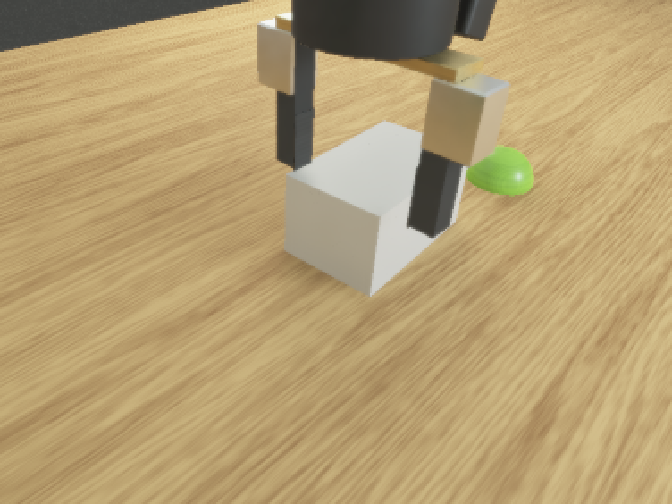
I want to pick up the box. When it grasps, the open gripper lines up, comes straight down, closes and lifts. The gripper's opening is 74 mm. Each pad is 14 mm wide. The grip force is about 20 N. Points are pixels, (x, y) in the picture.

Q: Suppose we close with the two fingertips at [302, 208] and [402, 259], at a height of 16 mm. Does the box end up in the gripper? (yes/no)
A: yes
